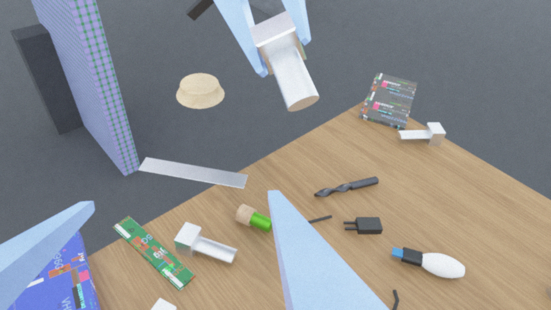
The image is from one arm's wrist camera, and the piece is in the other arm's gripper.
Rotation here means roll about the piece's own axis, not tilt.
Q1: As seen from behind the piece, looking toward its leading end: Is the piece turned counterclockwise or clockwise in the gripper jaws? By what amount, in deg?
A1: 18 degrees counterclockwise

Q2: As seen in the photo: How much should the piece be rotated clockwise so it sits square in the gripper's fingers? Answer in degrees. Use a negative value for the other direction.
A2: -18

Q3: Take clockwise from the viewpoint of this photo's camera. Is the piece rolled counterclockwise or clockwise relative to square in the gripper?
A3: Clockwise
